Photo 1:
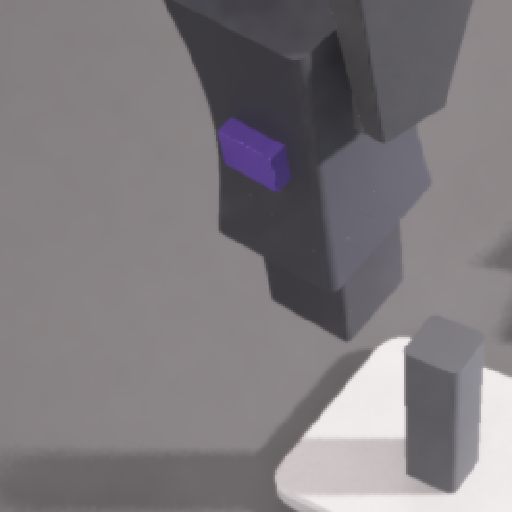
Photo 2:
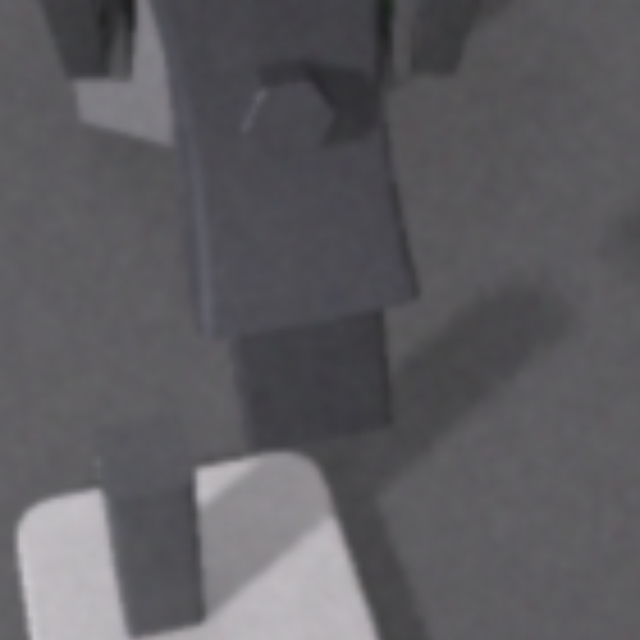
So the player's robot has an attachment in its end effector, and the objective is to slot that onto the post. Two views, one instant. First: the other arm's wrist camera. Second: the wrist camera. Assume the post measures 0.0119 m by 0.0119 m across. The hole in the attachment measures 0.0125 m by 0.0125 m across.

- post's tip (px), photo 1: (444, 343)
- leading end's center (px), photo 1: (338, 287)
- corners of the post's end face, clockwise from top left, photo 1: (432, 312), (488, 335), (457, 375), (400, 352)
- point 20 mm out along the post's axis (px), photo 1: (445, 261)
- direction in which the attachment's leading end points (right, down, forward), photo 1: [0.01, 0.49, 0.87]
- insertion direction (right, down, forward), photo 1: [-0.01, 0.65, 0.76]
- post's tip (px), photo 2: (143, 455)
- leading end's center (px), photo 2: (308, 393)
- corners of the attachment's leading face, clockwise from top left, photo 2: (229, 361), (363, 336), (394, 428), (248, 456)
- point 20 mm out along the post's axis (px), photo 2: (131, 353)
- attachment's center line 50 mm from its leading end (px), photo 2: (264, 48)
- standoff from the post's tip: 5 mm
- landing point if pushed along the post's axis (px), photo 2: (307, 415)
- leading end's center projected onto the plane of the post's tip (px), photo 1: (339, 305)
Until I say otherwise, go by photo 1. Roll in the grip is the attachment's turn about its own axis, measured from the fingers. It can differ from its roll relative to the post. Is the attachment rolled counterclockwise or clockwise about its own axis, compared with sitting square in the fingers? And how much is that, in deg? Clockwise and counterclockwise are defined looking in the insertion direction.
counterclockwise, 8 degrees
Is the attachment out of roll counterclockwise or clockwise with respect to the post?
clockwise
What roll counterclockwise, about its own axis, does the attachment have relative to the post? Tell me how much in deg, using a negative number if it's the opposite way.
-5
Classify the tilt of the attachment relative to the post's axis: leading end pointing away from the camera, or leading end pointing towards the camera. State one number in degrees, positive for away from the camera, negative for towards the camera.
11
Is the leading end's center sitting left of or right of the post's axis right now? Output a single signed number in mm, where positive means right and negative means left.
-19
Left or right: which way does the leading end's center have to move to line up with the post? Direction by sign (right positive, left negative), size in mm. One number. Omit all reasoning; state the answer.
19
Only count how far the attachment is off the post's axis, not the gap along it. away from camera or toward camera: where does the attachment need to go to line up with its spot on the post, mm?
toward camera, 11 mm
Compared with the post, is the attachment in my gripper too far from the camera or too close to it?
It's too far from the camera.
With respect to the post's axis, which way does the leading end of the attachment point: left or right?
right
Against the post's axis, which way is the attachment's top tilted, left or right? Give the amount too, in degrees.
left, 2 degrees
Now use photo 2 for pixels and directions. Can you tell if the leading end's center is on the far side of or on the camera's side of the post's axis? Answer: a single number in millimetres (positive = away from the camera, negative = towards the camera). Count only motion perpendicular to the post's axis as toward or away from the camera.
5
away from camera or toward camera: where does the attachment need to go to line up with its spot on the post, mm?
toward camera, 5 mm
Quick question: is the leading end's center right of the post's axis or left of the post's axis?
right
